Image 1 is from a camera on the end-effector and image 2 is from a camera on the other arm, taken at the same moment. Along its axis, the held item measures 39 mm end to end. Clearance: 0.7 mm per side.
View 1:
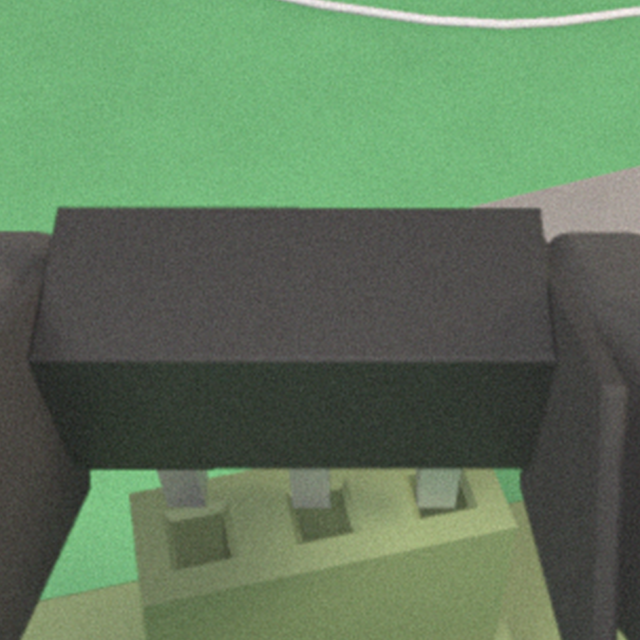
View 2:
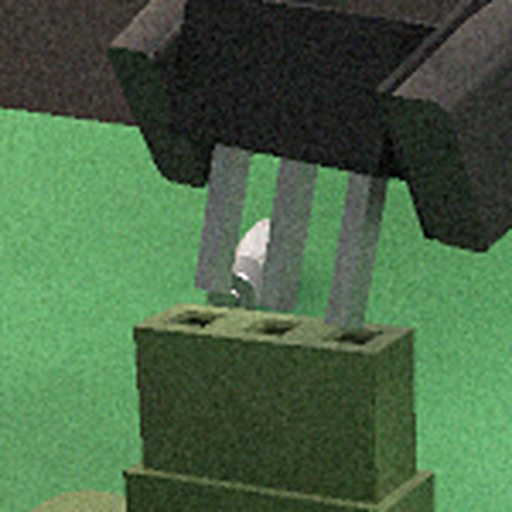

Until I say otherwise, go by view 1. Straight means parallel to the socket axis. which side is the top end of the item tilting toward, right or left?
left
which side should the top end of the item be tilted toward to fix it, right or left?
right
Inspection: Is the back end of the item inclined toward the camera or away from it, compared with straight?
The back end is inclined 14° toward the camera.
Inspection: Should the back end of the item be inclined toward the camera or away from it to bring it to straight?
The back end should be inclined 14° away from the camera.
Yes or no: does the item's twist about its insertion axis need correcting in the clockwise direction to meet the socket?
No
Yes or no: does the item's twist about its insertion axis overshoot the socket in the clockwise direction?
Yes
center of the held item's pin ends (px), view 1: [312, 489]
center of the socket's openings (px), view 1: [322, 510]
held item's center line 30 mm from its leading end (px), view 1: [300, 337]
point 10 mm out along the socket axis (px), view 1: [325, 444]
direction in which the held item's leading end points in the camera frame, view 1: [-0.01, 0.65, 0.76]
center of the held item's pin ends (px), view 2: [275, 307]
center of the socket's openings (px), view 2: [271, 327]
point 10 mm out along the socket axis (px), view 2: [269, 253]
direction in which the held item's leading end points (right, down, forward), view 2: [-0.15, 0.95, 0.28]
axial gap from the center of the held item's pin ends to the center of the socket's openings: 2.9 mm
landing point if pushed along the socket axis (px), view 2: [276, 328]
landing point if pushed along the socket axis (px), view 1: [311, 507]
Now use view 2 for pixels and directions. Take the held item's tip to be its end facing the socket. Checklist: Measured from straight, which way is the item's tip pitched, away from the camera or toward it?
The tip is pitched 8° toward the camera.
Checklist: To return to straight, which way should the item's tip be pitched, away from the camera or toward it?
The tip should be pitched 8° away from the camera.
